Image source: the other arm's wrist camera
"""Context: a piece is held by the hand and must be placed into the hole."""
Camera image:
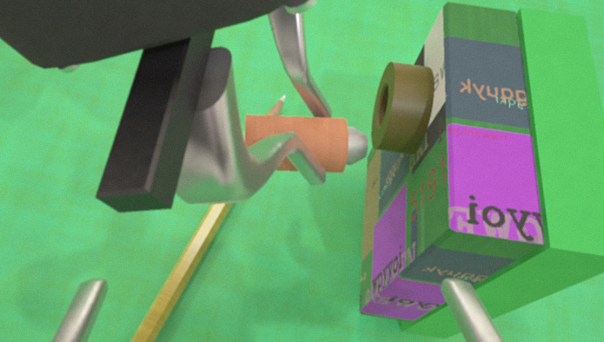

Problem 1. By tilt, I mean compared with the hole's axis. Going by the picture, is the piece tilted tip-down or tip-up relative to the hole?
tip-up

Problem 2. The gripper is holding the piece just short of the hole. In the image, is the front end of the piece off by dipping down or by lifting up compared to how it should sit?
up

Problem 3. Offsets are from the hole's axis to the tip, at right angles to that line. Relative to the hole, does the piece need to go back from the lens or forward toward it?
Back from the lens, 9 mm.

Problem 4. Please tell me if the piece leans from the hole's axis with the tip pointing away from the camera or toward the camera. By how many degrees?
4.4° away

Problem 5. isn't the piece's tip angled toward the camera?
no

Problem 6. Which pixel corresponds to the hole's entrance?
(382, 105)

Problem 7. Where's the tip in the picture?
(365, 146)

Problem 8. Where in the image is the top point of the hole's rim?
(385, 85)

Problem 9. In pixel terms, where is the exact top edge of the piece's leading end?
(365, 135)

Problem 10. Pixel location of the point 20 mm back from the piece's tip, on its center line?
(291, 143)

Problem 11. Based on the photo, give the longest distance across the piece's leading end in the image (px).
22

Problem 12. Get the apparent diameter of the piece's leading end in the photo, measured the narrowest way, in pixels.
6

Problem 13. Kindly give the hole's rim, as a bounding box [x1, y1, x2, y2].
[376, 84, 388, 126]

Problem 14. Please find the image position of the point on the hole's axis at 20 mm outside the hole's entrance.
(312, 95)

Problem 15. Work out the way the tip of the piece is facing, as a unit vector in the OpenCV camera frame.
[1.00, 0.03, 0.04]

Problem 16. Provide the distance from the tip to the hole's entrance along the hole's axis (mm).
4

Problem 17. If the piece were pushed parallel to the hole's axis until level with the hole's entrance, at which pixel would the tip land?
(380, 148)
